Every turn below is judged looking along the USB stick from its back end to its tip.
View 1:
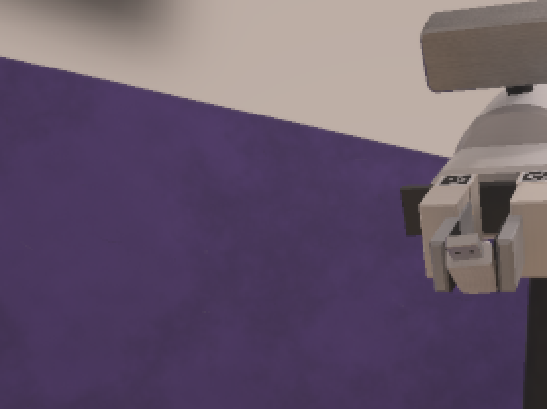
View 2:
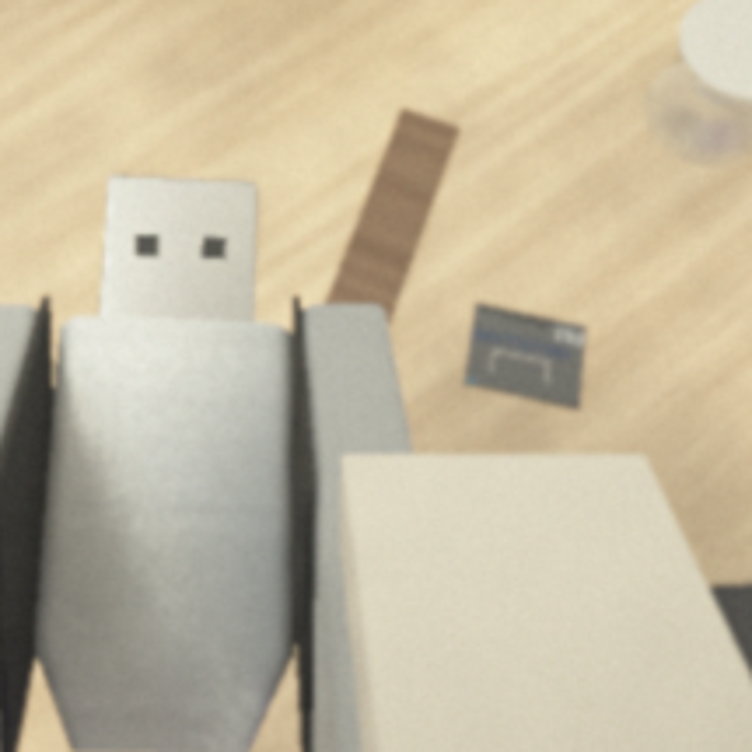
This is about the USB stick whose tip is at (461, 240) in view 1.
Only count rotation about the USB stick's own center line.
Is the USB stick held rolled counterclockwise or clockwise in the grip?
Clockwise
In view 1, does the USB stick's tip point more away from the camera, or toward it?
Toward
